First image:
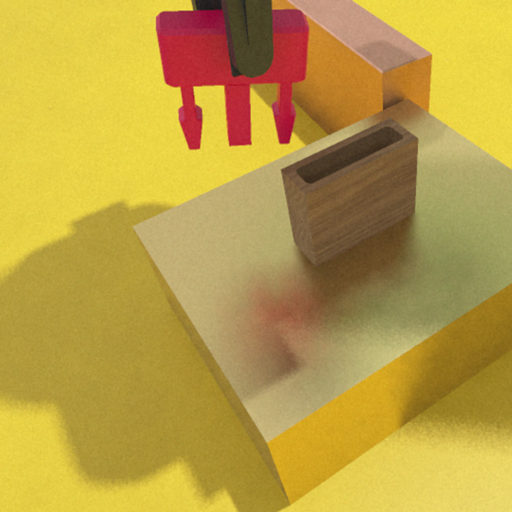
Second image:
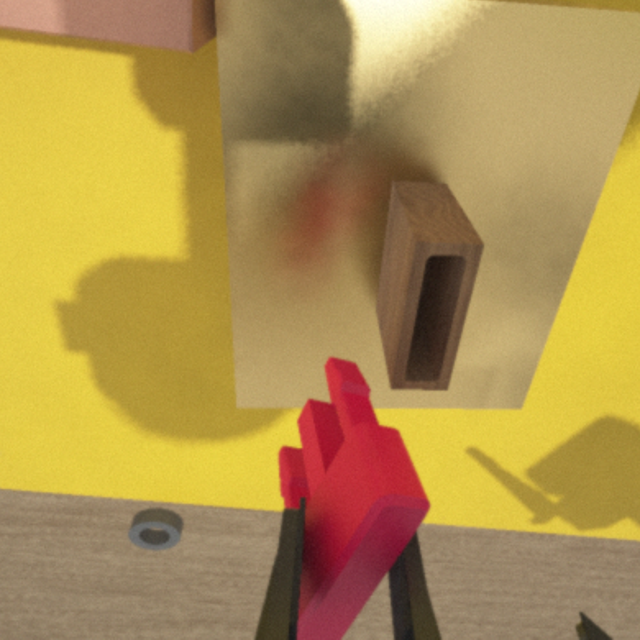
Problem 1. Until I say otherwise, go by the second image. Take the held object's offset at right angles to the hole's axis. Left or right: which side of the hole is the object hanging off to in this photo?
left
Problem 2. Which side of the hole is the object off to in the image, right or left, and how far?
Left, 27.4 mm
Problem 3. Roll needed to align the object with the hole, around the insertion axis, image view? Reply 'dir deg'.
ccw 22
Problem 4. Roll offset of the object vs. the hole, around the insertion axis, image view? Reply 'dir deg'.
cw 22
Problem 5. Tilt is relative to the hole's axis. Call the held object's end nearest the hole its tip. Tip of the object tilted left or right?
Left
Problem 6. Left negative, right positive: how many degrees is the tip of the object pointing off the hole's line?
-10°
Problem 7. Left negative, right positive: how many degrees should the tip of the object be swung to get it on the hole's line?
10°
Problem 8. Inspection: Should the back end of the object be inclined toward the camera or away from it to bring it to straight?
The back end should be inclined 4° away from the camera.
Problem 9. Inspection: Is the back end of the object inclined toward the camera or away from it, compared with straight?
The back end is inclined 4° toward the camera.
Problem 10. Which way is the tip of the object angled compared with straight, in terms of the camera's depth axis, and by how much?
Away from the camera, 4°
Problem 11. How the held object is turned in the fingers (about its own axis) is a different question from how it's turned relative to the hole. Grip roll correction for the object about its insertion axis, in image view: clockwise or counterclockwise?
counterclockwise
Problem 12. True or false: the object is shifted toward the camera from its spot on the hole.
False
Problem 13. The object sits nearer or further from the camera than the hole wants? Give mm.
Further, 17.5 mm.
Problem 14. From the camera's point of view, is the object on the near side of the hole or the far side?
The far side.
